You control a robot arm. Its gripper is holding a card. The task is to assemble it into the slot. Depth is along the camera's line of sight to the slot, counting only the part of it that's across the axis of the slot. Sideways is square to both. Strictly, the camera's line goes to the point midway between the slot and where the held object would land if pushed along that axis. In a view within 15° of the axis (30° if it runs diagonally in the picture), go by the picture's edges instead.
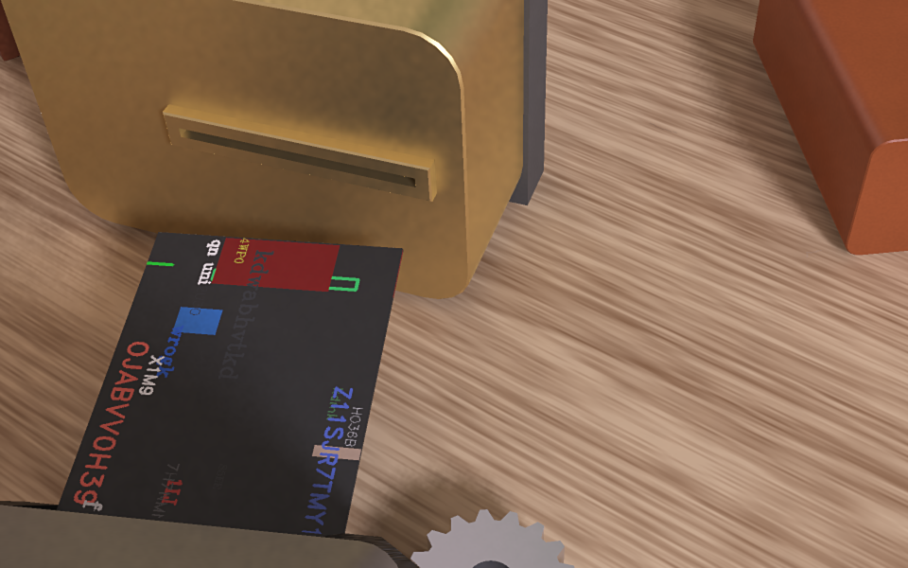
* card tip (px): (279, 240)
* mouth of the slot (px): (294, 157)
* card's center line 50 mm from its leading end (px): (221, 443)
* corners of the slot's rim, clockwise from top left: (178, 128), (414, 178), (415, 187), (180, 136)
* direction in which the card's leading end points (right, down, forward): [0.14, -0.79, 0.60]
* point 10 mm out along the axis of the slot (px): (273, 186)
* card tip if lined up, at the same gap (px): (267, 196)
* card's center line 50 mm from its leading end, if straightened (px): (165, 417)
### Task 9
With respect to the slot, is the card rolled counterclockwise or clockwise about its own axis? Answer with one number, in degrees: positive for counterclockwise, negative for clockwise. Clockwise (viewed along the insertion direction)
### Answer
0
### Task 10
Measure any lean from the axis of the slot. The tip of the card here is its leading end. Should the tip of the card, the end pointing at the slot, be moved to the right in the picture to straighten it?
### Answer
Yes
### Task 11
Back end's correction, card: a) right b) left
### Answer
b
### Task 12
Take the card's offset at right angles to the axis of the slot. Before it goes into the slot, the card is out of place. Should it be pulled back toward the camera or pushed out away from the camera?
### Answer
Pulled back
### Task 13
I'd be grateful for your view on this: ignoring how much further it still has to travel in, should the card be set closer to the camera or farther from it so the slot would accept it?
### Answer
closer
